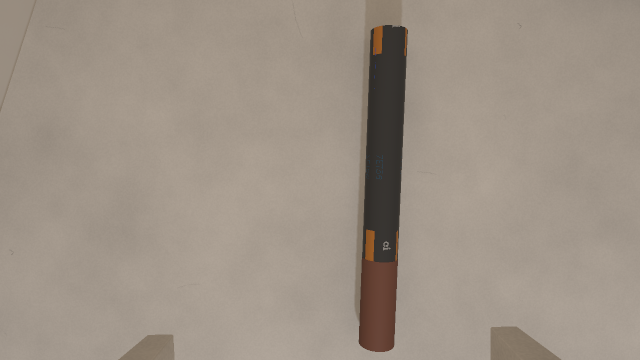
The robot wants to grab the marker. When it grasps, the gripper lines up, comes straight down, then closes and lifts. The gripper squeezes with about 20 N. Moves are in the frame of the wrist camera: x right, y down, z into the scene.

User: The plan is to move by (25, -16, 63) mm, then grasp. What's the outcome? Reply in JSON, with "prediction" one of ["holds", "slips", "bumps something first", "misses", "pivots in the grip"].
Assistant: {"prediction": "holds"}

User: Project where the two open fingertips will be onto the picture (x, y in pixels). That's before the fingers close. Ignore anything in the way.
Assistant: (282, 261) and (483, 256)

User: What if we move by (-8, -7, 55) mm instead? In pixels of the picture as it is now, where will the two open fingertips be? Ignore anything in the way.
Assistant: (205, 286) and (415, 281)
